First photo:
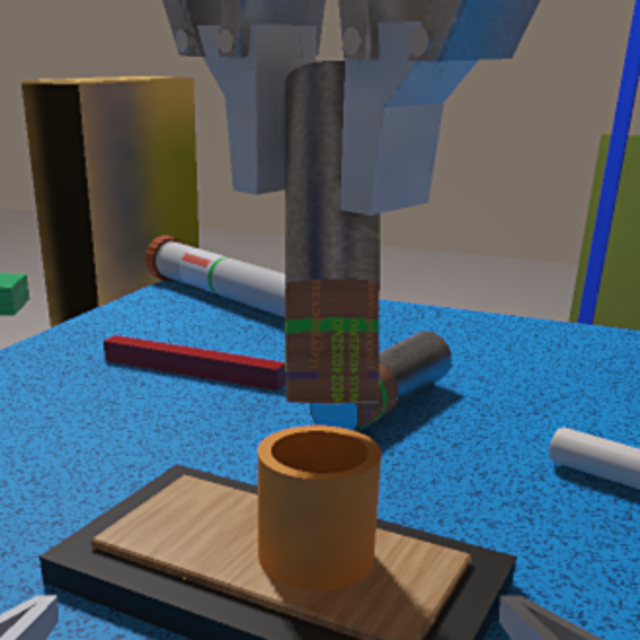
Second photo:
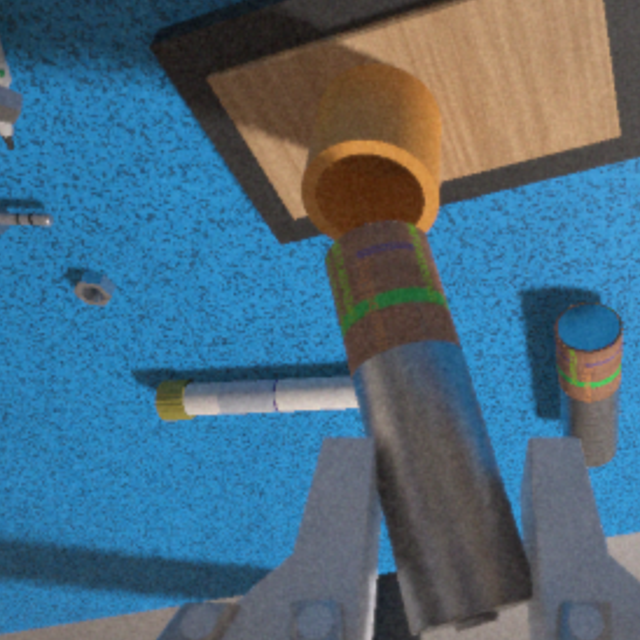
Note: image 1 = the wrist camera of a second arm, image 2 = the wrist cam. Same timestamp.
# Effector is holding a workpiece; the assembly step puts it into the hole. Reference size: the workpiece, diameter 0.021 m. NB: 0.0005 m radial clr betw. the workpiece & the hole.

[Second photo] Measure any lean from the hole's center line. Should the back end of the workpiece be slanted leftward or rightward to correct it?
It should be slanted leftward.

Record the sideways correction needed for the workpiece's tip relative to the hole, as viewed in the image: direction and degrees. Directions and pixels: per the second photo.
Right, 18°

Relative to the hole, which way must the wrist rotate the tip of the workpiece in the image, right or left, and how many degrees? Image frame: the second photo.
Right, 18 degrees

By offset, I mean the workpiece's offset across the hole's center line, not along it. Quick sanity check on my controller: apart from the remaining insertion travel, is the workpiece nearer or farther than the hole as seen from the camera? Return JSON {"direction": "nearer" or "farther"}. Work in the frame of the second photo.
{"direction": "farther"}

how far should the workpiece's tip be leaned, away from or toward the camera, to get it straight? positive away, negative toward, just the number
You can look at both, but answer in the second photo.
+12°

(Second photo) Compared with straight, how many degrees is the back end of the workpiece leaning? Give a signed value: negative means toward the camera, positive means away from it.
+12°

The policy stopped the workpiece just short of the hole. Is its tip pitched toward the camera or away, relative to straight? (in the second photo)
Its tip is pitched toward the camera.

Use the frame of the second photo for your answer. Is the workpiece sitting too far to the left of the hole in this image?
No

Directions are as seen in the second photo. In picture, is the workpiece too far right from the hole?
Yes
